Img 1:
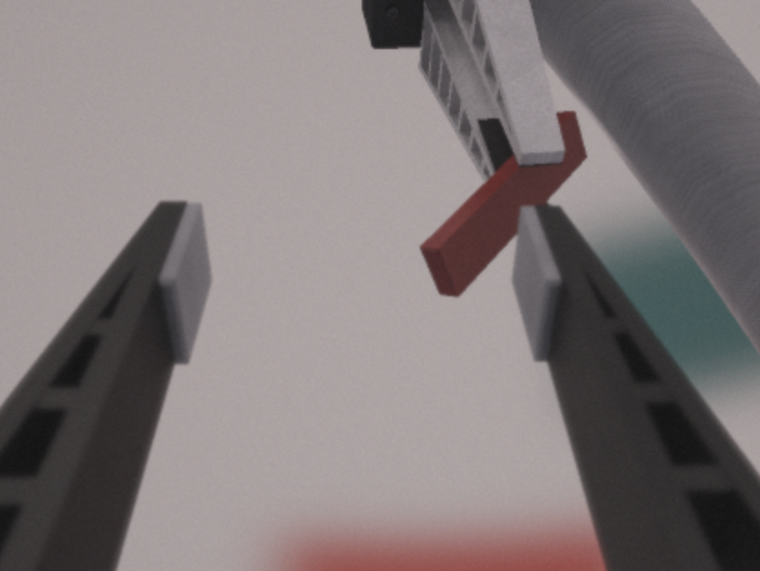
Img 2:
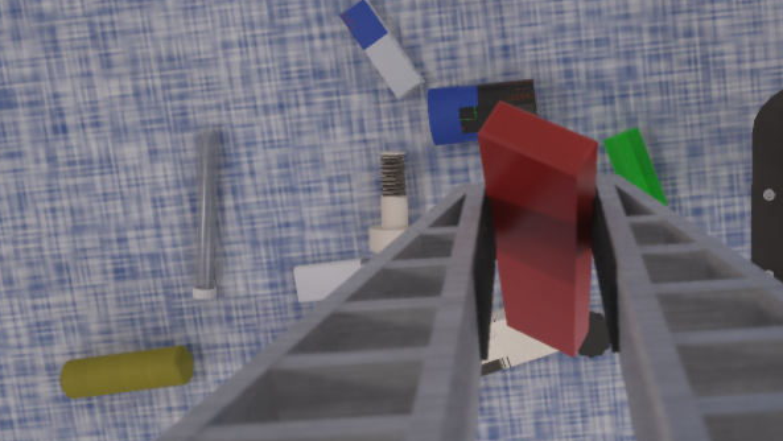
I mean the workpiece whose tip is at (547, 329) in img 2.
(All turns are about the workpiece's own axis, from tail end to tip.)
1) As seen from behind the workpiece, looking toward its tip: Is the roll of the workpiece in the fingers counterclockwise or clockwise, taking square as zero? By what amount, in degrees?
clockwise, 31 deg
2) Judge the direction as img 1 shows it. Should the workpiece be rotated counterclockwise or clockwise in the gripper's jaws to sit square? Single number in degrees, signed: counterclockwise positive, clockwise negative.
-31
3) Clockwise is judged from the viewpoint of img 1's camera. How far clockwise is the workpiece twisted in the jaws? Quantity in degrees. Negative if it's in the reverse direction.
-31
